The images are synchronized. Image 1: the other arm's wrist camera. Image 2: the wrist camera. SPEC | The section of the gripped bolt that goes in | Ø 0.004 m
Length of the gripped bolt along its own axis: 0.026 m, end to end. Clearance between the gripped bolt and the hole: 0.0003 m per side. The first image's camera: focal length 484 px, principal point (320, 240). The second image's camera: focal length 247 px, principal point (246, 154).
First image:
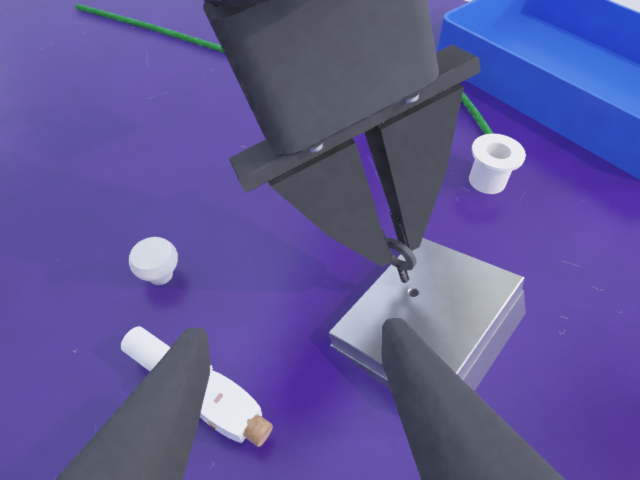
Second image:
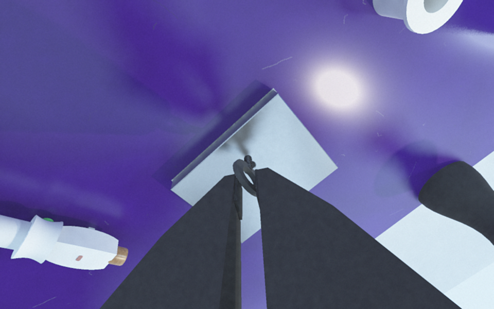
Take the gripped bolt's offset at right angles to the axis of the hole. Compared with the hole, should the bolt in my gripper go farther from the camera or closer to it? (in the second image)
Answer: It should go farther from the camera.
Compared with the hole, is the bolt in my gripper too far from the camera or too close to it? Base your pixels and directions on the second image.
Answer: It's too close to the camera.
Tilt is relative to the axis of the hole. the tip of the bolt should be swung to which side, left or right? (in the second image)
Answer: left
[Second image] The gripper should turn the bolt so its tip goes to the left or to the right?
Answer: So the tip goes to the left.
